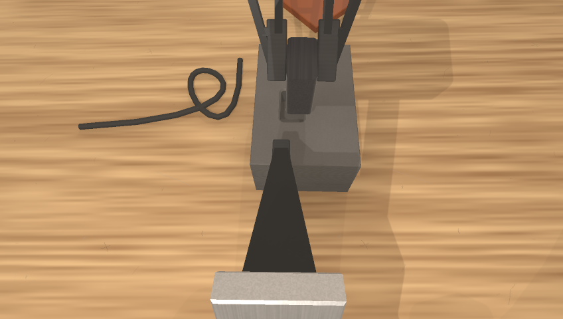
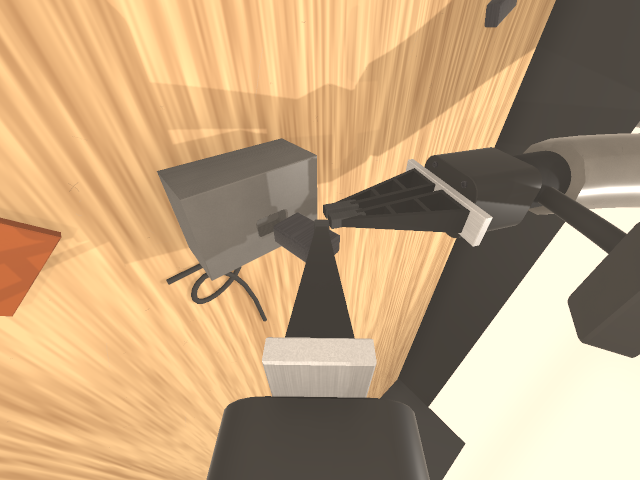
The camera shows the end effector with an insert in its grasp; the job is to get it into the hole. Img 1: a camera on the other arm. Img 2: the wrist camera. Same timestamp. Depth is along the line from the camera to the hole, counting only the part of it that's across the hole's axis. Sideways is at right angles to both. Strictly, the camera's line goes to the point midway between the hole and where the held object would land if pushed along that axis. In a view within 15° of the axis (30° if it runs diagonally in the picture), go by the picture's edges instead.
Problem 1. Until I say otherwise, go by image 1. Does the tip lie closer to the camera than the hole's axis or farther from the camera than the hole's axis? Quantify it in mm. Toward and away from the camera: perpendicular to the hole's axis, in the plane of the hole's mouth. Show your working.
Image 1: tip at (298, 96), hole at (292, 105)
Image 2: tip at (287, 227), hole at (273, 223)
Let g be the gap along the axis, d the offset away from image 1's camera, and s the offset to the right in image 1
s ≈ 3.3 mm
In image 1 it looks 4.8 mm out along the axis: 0.57 g + 0.82 d - 0.01 s = 4.8
In image 2 it looks 8.0 mm out along the axis: 0.7 g - 0.41 d - 0.59 s = 8.0
Solving: g = 12.6 mm, d = -2.8 mm
So: 2.8 mm closer
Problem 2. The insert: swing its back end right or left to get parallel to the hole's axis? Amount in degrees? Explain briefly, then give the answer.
Tip at (298, 96)
30 mm back along its center line: (301, 62)
If it were straight, that would be at (301, 56)
The difference has a component of 0.6 px right
At about 2.22 px/mm, that's 0.6 / 2.22 = 0.3 mm
Its back end leans asin(0.3 / 30) = 1° that way, so its tip points left
So: 1° left
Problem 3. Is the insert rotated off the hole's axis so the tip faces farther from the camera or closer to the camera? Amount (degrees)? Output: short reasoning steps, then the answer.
If it were straight, the insert would be seen about 36° from end-on
It's seen about 30° from end-on
Its back end leans 36 - 30 = 6° closer to the camera, so its tip points farther from the camera
So: 6° farther
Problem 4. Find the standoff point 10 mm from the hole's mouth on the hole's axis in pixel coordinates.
(292, 94)
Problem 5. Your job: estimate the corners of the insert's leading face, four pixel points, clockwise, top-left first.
(286, 78), (311, 79), (311, 114), (285, 114)
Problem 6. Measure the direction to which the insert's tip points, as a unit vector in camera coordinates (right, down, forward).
[0.02, 0.32, 0.95]
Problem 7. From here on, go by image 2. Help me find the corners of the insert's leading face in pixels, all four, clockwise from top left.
(272, 226), (299, 211), (300, 228), (275, 243)
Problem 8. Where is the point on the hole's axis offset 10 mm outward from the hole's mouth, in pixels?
(281, 231)
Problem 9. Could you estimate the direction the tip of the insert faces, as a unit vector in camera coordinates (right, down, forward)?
[-0.73, -0.44, 0.53]
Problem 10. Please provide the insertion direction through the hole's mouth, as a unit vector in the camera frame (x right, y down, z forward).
[-0.64, -0.49, 0.59]
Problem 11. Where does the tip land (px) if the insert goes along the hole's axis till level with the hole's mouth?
(276, 218)
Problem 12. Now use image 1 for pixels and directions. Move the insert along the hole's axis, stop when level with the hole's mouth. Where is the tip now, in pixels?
(298, 109)
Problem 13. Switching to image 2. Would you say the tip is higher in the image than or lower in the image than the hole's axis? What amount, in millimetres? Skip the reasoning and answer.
4.3 mm higher
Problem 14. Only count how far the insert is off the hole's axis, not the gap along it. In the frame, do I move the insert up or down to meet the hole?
down
